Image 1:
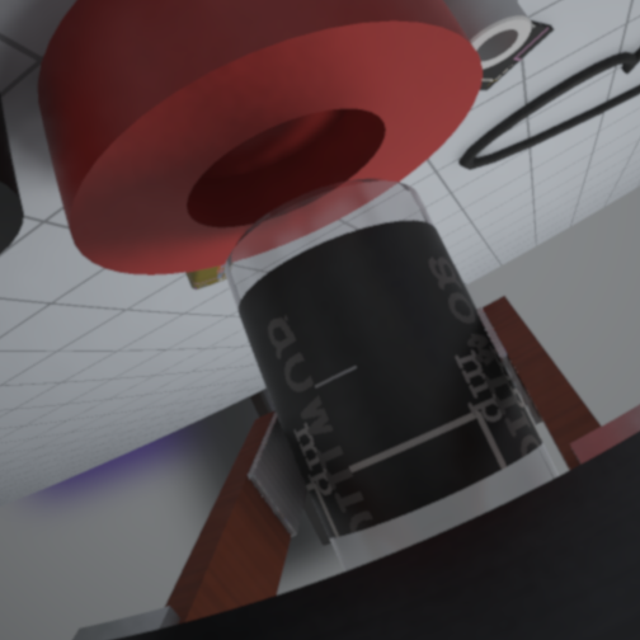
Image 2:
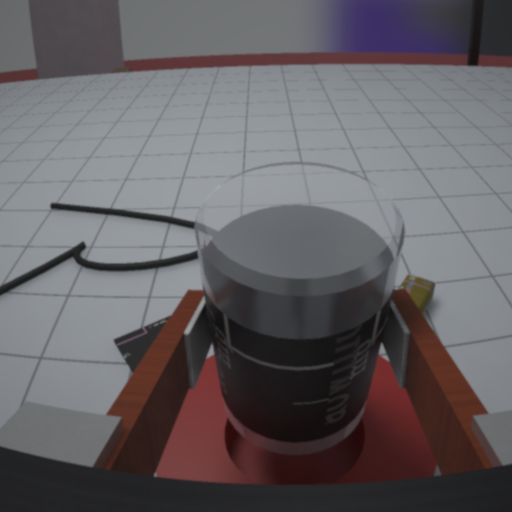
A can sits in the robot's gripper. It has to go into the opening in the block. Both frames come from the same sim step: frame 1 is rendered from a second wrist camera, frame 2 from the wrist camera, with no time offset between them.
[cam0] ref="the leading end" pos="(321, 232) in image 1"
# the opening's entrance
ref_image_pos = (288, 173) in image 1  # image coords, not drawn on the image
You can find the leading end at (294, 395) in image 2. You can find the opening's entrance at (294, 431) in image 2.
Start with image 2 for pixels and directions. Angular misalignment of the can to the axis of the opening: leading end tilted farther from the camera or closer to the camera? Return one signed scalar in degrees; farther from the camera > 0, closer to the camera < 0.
6
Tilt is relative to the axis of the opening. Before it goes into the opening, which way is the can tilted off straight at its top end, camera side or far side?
Camera side
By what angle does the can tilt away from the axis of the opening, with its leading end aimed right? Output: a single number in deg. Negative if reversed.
-1
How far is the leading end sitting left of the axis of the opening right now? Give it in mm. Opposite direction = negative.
-0.1
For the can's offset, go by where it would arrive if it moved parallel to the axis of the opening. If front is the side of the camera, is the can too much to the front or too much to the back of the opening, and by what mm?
Too much to the back, 5.3 mm.
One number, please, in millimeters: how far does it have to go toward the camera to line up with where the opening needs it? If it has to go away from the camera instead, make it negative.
+5.3 mm
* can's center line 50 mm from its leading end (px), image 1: (427, 472)
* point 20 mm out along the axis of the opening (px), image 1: (331, 265)
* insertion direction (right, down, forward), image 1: [-0.44, -0.85, 0.29]
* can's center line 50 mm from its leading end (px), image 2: (298, 275)
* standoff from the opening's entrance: 11.9 mm
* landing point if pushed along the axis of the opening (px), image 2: (294, 417)
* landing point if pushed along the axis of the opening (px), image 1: (297, 180)
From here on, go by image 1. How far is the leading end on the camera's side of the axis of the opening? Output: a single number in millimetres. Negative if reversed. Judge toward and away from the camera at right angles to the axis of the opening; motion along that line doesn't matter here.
-5.2
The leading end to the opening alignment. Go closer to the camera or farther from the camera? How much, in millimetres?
closer, 5.2 mm
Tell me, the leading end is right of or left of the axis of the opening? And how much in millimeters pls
right, 0.9 mm
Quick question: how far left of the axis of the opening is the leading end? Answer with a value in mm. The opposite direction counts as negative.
-0.9
